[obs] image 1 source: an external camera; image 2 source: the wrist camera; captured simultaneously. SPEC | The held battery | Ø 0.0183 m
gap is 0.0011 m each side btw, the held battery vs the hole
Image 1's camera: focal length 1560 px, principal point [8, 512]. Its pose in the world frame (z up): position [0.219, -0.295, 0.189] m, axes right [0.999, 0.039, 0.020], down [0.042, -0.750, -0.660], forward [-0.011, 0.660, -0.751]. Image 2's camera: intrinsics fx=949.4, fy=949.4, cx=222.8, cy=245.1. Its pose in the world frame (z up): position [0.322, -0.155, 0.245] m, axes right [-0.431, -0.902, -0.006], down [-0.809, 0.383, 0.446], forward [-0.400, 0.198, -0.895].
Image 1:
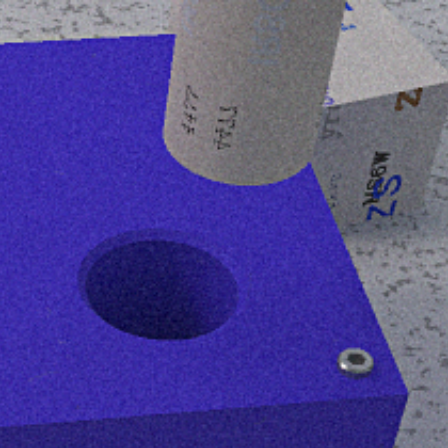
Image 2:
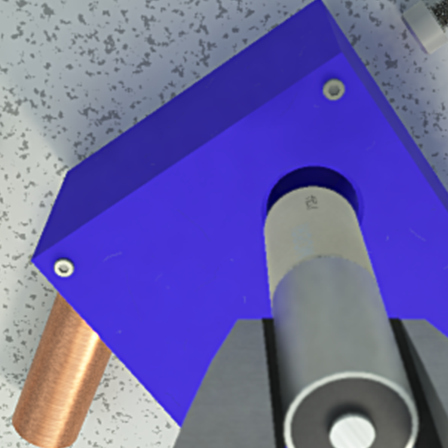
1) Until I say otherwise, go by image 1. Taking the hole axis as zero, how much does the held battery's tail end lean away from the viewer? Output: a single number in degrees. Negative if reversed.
-1
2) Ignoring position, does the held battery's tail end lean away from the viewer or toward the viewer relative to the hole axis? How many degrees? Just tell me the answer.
Toward, 1°
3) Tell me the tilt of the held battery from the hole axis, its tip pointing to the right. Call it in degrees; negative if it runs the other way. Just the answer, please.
-1
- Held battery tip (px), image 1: [237, 141]
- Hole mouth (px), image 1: [162, 282]
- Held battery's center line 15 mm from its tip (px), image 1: [256, 32]
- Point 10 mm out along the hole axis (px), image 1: [170, 222]
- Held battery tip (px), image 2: [310, 229]
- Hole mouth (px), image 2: [312, 210]
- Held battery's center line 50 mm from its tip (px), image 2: [338, 368]
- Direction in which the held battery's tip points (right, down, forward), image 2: [0.00, -0.43, 0.90]
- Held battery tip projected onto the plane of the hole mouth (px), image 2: [302, 183]
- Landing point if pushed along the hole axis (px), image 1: [215, 287]
